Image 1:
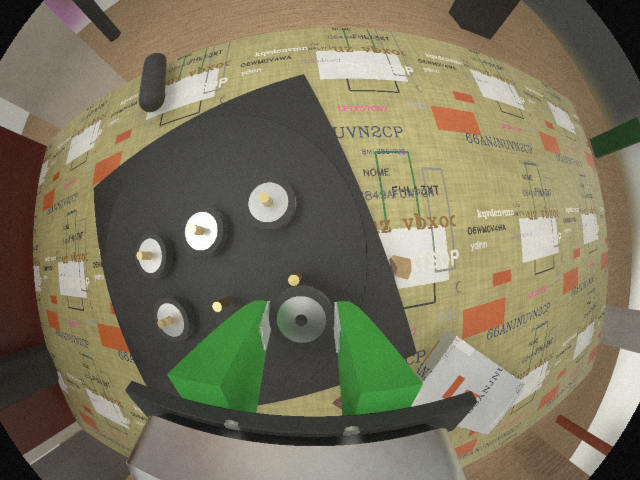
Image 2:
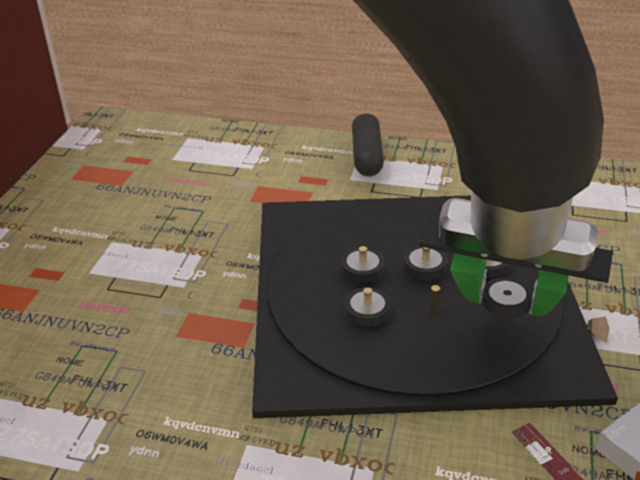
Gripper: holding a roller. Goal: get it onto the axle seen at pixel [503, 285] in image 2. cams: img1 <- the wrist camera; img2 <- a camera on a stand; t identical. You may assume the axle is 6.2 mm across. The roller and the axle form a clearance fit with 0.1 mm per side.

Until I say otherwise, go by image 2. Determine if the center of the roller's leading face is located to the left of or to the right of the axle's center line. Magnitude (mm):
Right, 4.0 mm
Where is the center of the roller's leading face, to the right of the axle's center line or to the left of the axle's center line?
Right
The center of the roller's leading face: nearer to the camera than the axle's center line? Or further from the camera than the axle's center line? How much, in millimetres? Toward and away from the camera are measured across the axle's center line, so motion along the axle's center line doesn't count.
Nearer, 19.8 mm
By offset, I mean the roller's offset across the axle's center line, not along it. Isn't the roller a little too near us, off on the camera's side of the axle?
Yes
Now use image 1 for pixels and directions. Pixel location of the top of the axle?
[293, 280]
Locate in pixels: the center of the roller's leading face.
[302, 315]
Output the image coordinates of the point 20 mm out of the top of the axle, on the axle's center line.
[289, 285]
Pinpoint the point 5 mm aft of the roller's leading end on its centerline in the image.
[302, 317]
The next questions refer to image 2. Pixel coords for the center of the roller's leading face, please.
[506, 302]
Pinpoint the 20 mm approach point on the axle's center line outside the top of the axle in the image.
[506, 264]
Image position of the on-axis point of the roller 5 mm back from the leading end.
[507, 297]
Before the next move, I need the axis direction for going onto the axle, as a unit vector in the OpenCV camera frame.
[0.02, 0.80, 0.60]
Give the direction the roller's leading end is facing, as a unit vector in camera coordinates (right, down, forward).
[0.05, 0.80, 0.60]
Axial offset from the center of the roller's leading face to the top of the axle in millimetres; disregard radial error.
1.4 mm
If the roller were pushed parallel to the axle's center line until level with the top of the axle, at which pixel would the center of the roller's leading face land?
[506, 304]
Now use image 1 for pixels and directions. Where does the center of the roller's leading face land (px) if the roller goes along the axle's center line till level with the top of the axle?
[303, 314]
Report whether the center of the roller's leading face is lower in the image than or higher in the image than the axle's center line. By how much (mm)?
Lower, 19.6 mm
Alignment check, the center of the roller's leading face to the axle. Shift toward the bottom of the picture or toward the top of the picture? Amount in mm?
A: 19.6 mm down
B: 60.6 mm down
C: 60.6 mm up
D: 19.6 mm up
D
